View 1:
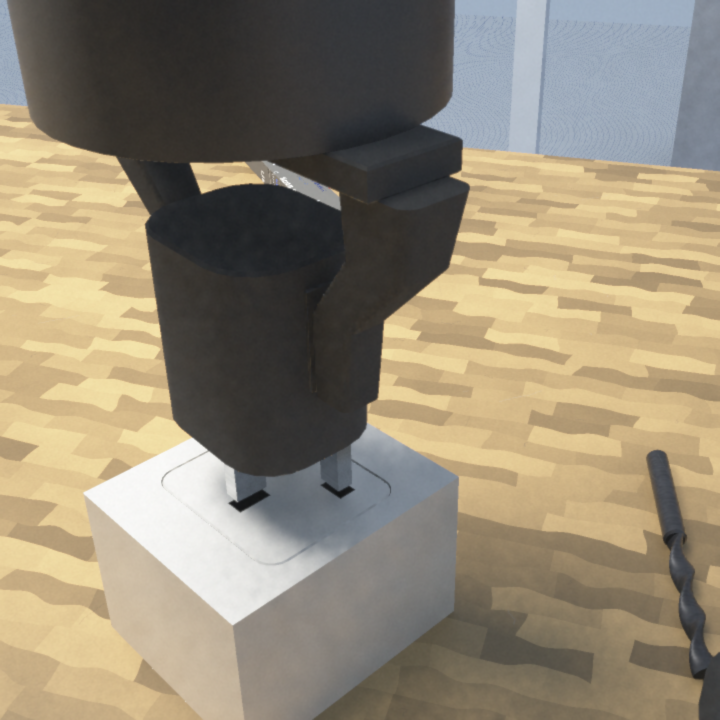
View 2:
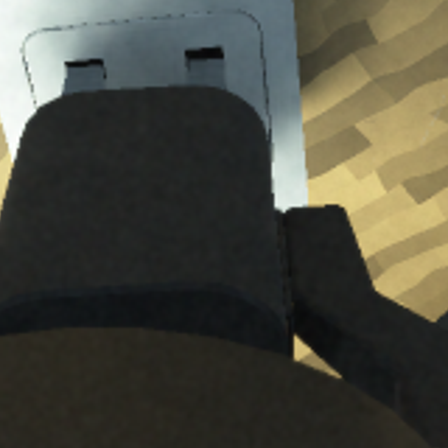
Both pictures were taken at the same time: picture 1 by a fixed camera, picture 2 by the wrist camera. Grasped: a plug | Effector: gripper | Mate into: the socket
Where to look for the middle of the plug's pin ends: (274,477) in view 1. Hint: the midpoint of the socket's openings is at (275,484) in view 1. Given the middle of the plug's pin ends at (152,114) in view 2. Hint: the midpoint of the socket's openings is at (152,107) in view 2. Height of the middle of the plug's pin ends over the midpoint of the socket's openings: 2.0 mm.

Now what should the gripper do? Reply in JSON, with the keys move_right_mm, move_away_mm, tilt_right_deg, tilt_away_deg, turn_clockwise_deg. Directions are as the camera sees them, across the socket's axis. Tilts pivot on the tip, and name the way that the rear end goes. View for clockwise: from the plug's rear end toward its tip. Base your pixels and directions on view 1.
{"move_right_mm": 0.1, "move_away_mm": 0.1, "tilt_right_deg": 0, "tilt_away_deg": 0, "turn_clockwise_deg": -3}
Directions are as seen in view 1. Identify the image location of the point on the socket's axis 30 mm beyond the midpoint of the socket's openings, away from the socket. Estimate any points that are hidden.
(265,374)
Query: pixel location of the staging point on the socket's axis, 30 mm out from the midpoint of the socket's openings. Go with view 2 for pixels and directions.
(144,211)
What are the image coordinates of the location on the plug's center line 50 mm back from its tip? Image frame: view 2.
(137,311)
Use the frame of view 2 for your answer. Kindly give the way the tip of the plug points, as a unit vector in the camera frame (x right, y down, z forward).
[-0.04, -0.54, 0.84]
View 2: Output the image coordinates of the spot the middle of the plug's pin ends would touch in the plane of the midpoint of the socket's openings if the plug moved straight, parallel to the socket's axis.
(152,108)
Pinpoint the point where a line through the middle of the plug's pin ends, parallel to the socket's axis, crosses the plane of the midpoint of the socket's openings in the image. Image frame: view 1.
(274,484)
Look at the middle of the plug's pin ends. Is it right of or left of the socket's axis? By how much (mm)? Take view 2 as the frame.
0.0 mm
